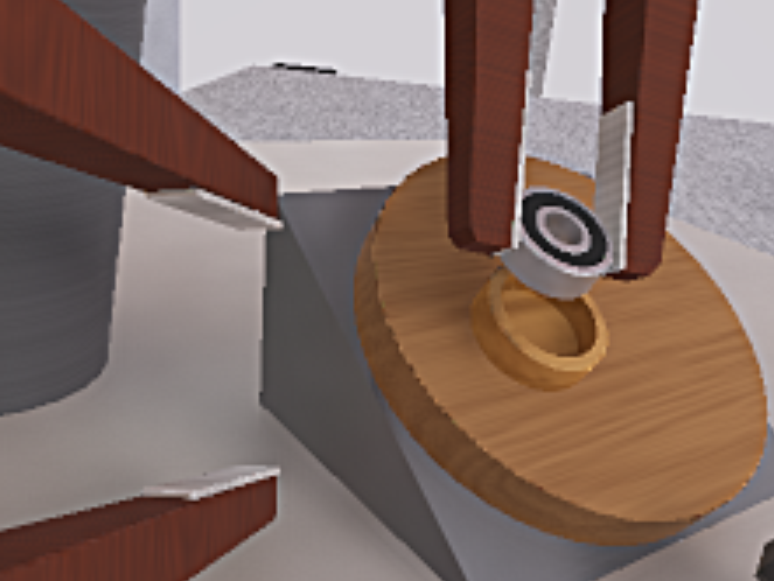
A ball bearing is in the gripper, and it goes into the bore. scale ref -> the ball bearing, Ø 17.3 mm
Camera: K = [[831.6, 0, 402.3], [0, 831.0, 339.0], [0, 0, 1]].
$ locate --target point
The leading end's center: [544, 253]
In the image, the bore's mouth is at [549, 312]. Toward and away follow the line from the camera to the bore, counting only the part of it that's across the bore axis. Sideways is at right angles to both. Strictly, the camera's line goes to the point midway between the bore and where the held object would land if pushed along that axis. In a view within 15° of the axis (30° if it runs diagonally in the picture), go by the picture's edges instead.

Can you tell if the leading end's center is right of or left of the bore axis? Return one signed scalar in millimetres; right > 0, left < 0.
-6.6

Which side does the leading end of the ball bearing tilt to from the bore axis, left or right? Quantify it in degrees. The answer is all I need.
1 deg right

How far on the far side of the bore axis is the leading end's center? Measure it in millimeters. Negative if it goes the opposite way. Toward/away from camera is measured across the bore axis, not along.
-5.2

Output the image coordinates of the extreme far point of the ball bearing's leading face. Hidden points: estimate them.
[566, 229]

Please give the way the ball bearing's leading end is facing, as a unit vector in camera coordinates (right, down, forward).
[-0.37, 0.57, 0.73]

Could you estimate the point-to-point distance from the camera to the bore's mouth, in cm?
14.0 cm

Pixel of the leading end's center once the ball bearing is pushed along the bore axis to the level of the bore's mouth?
[505, 302]

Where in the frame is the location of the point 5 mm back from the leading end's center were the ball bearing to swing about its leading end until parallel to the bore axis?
[562, 232]

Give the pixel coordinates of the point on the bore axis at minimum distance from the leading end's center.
[590, 265]
